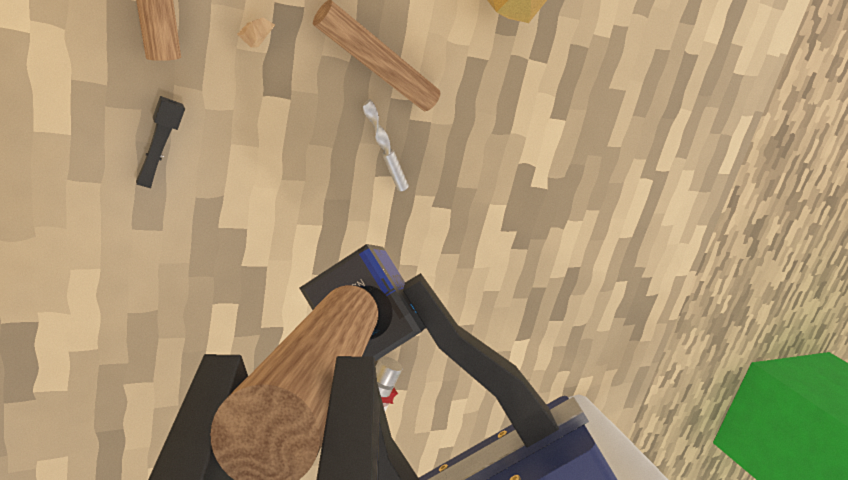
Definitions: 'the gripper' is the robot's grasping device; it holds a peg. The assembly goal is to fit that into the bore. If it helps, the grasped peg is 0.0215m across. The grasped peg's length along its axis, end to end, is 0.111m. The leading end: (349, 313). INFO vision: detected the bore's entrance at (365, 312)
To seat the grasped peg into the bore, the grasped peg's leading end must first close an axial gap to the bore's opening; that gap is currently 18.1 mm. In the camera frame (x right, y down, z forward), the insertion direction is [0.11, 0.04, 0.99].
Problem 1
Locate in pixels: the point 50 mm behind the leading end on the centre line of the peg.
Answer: (324, 350)
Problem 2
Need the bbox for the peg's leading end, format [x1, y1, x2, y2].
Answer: [321, 285, 377, 341]
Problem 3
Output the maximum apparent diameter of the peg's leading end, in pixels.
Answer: 57 px
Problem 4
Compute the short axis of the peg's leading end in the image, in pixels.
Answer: 55 px
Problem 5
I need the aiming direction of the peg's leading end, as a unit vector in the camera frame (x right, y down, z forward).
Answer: [0.02, -0.10, 0.99]
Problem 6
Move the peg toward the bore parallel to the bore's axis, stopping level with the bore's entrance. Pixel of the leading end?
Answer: (359, 310)
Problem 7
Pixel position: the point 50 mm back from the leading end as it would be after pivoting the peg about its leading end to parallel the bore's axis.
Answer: (309, 326)
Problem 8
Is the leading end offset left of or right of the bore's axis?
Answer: Left
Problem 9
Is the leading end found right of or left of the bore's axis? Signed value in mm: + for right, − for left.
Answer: -2.3
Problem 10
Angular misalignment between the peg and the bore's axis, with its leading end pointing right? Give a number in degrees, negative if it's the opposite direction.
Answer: -5
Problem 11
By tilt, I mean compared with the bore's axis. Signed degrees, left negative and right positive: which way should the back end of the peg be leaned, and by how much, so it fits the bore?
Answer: -5°
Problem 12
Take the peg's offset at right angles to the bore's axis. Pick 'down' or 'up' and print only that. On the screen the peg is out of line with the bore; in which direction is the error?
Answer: up
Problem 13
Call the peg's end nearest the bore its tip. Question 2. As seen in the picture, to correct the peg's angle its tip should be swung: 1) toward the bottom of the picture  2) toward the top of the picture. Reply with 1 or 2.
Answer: 1
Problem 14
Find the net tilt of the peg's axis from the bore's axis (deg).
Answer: 9°
